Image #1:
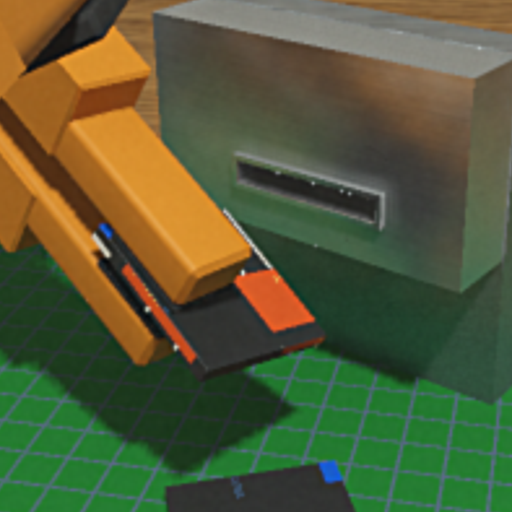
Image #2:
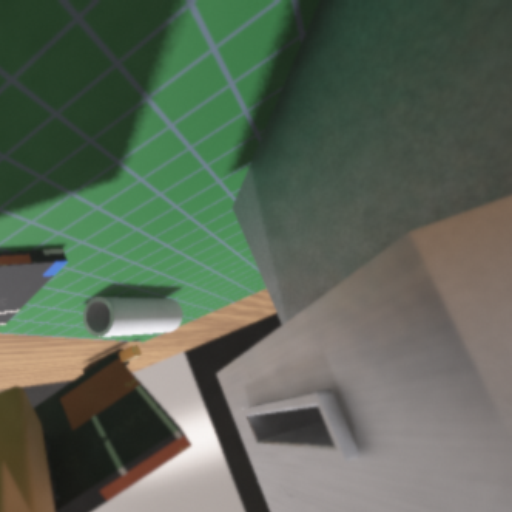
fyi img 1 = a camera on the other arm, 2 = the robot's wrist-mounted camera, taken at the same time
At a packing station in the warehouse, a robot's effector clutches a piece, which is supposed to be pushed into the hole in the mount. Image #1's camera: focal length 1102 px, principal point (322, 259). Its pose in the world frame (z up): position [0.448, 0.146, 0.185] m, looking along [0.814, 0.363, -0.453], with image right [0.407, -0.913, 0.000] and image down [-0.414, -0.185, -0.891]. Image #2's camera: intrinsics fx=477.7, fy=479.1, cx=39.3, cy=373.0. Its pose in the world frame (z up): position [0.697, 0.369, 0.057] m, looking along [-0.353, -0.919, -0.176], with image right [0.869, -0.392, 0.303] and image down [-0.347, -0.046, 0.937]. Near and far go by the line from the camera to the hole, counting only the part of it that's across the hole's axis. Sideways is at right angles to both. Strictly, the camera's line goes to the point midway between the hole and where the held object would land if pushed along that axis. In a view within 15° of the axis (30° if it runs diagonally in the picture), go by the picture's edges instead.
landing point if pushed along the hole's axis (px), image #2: (242, 356)
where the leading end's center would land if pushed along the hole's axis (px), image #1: (319, 247)
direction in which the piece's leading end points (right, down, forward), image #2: [0.81, -0.57, -0.10]
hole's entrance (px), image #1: (302, 190)
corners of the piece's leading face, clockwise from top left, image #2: (113, 352), (181, 428), (193, 445), (122, 364)
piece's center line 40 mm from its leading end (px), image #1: (169, 297)
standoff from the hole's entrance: 21.3 mm

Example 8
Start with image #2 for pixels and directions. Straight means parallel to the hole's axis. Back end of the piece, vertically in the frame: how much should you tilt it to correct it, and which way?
16°, up

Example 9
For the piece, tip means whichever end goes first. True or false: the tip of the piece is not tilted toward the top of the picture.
False
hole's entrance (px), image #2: (279, 428)
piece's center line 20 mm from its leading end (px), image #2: (70, 440)

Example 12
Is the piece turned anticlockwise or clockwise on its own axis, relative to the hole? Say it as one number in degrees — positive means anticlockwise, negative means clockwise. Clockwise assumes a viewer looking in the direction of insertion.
-32
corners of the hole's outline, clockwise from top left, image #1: (236, 161), (374, 200), (373, 222), (237, 181)

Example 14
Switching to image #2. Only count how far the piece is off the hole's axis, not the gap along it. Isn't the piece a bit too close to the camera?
No
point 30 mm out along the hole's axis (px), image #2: (131, 474)

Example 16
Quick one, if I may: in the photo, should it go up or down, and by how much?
Down, 15.8 mm

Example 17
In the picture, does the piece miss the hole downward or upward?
It misses upward in the picture.
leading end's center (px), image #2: (145, 389)
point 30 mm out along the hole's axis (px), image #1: (232, 228)
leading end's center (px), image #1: (271, 276)

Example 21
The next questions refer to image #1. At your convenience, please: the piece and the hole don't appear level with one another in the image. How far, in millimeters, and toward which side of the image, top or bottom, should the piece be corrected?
Toward the top, 15.9 mm

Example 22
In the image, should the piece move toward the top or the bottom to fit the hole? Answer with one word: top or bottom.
top
